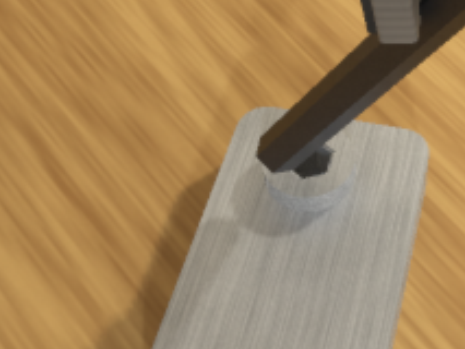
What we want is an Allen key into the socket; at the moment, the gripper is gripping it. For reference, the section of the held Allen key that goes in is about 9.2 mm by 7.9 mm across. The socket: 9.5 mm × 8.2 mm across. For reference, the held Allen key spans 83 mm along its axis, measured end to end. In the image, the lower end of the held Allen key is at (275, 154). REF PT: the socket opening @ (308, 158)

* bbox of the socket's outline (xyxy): [286, 140, 330, 176]
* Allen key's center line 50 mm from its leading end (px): (412, 33)
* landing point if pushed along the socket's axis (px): (278, 171)
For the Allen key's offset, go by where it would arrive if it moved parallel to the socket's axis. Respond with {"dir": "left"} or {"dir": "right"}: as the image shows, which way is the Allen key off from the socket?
{"dir": "left"}
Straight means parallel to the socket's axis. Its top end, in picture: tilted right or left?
right
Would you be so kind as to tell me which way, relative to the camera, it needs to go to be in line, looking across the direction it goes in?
Away from the camera
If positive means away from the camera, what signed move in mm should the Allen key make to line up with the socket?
+2 mm
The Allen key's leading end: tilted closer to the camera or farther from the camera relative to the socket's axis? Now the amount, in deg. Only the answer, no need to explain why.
farther, 11.8°
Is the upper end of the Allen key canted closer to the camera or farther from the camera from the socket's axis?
closer
